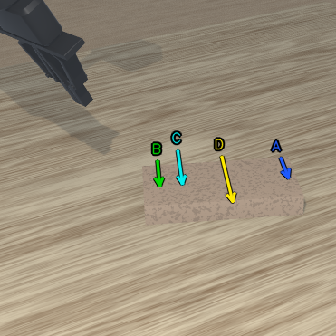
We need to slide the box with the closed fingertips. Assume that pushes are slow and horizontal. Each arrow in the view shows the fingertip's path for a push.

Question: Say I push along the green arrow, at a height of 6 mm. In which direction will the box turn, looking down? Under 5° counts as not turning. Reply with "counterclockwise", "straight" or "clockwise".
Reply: counterclockwise
